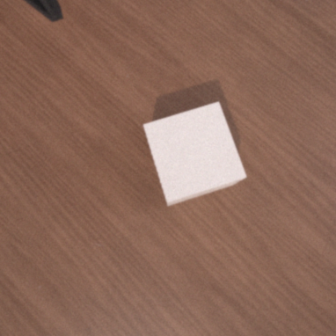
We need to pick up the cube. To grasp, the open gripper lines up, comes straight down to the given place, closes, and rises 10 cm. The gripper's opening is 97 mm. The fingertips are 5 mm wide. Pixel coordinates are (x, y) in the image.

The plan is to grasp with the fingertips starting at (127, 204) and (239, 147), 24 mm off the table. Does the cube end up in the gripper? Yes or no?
Yes
